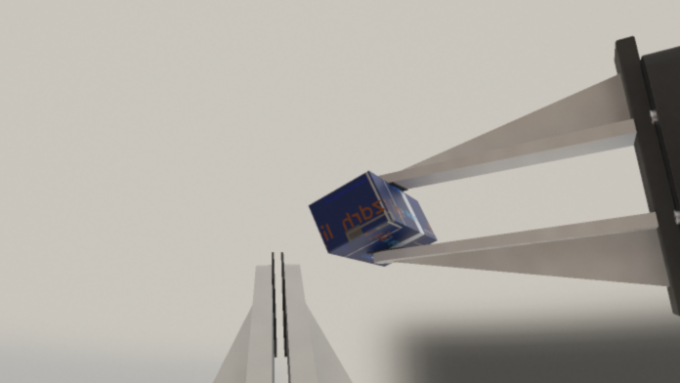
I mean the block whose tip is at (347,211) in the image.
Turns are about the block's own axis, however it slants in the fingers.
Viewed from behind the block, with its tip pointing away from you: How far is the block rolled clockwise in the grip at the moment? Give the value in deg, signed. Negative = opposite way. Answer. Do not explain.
18

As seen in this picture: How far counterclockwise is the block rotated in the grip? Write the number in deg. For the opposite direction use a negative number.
18
